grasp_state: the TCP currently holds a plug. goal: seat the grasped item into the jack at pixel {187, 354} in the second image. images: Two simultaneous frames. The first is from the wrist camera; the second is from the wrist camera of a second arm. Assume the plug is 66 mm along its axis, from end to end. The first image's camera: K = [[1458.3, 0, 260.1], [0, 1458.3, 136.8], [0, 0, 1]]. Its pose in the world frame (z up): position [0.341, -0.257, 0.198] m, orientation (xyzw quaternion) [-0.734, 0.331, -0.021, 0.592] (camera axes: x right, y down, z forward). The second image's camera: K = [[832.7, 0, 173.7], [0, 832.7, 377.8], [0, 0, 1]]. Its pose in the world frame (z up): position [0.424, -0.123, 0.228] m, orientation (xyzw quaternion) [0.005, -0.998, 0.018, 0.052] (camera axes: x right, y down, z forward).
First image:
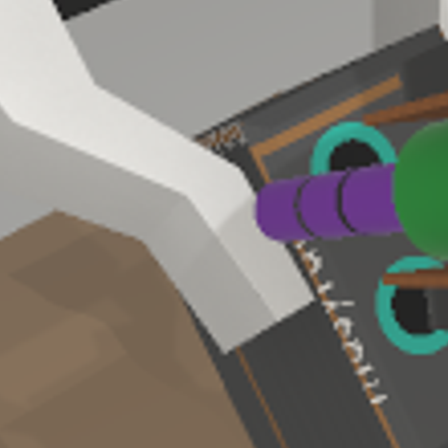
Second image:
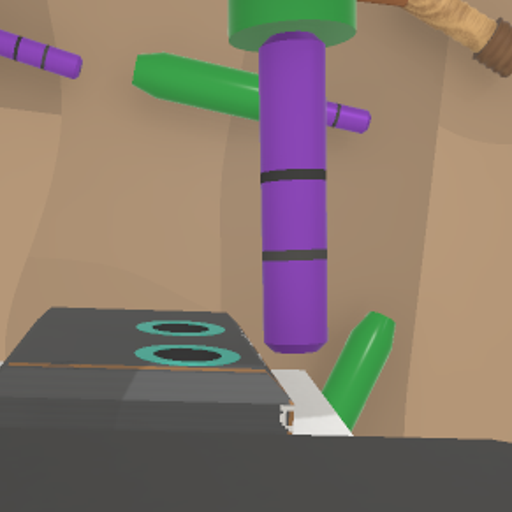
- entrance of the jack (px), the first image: (355, 170)
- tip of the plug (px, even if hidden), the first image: (276, 211)
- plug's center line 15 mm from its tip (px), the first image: (355, 202)
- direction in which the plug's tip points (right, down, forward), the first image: [-0.49, 0.10, 0.87]
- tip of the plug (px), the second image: (295, 351)
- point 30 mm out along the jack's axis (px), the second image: (200, 35)
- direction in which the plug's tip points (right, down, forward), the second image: [0.03, 0.99, 0.14]
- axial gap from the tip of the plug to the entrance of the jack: 0.8 mm
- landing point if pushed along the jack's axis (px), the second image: (295, 358)
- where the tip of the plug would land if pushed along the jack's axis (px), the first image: (273, 212)
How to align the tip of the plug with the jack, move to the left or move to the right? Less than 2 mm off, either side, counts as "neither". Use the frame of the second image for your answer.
left
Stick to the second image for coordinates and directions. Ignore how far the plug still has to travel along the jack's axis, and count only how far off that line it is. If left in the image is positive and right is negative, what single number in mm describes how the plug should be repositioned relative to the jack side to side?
+10.8 mm
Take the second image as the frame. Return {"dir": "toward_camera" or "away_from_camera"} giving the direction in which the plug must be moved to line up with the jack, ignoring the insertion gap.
{"dir": "toward_camera"}
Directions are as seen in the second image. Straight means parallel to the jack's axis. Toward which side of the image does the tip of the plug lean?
Right
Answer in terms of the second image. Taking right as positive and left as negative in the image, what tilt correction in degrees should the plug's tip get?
-4°
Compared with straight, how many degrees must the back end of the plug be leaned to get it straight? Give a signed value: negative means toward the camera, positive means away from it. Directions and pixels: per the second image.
-4°
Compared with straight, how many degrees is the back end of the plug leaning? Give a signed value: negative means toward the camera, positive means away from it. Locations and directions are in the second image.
+4°
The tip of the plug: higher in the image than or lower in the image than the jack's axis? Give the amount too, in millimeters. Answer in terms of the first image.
1.9 mm lower
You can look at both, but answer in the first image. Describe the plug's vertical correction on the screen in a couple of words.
Move it up
